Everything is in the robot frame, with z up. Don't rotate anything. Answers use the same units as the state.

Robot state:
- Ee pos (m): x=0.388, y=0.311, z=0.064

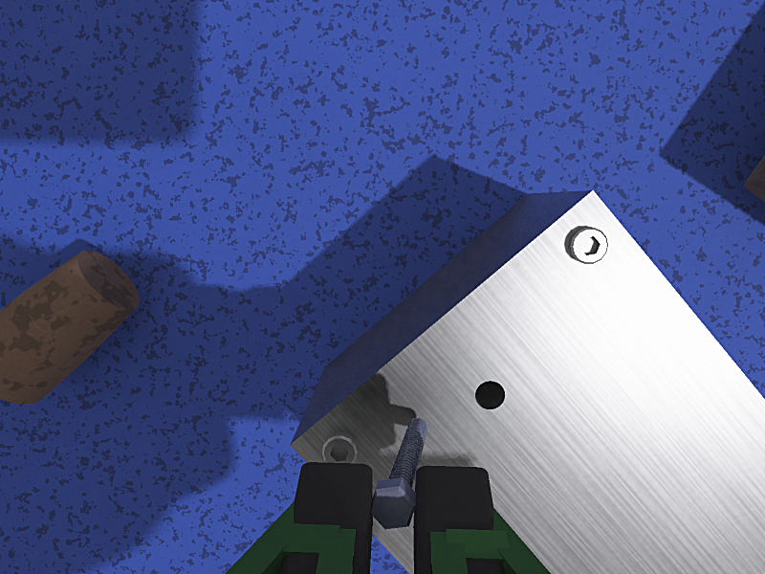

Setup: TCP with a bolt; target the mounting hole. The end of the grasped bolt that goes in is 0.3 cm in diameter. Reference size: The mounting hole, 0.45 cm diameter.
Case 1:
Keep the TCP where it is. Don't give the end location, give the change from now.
x=0.000, y=0.000, z=0.000
